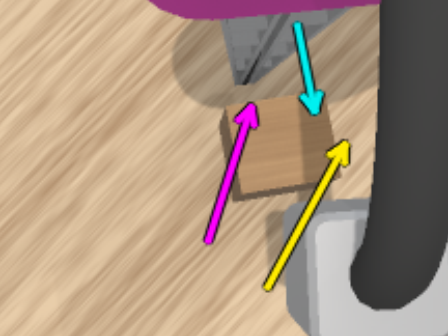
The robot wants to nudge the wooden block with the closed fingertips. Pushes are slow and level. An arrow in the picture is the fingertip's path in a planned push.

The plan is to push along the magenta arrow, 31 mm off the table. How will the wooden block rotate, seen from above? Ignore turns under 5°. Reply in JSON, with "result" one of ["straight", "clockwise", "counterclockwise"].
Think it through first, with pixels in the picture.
The push goes from (208, 240) to (251, 107).
In the picture, it goes mostly up.
The center of mass is at (275, 149). Projected to the push's height, it's at (281, 143).
The push's line passes left of the center of mass.
Pushing up, left of the center of mass, turns it clockwise.
Answer: {"result": "clockwise"}
